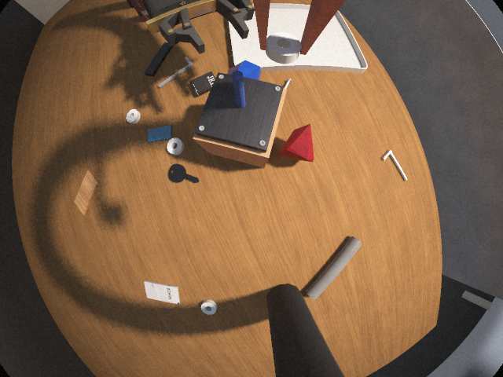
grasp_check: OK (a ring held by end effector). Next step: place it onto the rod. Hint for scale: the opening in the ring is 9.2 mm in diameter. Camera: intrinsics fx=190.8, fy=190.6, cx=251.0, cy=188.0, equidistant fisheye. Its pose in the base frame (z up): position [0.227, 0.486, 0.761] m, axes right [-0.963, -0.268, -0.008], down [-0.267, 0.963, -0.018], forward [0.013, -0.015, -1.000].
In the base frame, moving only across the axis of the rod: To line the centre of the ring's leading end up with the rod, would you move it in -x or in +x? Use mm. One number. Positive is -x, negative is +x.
-26.5
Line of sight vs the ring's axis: 43°
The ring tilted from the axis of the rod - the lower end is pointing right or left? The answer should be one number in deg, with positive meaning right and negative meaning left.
0
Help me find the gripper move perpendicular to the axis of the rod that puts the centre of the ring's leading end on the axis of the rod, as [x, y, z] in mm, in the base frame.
[26.5, 22.0, 0.0]
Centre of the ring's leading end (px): (282, 51)
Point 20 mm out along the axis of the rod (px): (235, 57)
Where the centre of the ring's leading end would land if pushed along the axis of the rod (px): (280, 60)
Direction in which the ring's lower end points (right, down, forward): [0.01, 0.01, 1.00]
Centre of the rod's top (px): (237, 74)
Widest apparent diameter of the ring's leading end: 34 px
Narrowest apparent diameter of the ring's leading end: 22 px
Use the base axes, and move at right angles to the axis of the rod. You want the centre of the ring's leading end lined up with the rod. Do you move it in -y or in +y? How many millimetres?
22.0 mm +y
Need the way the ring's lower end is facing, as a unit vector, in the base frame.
[0.00, 0.00, -1.00]
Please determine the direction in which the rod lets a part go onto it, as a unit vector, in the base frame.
[0.00, 0.00, -1.00]
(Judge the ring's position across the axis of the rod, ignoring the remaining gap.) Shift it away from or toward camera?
Toward
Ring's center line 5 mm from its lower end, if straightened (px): (283, 47)
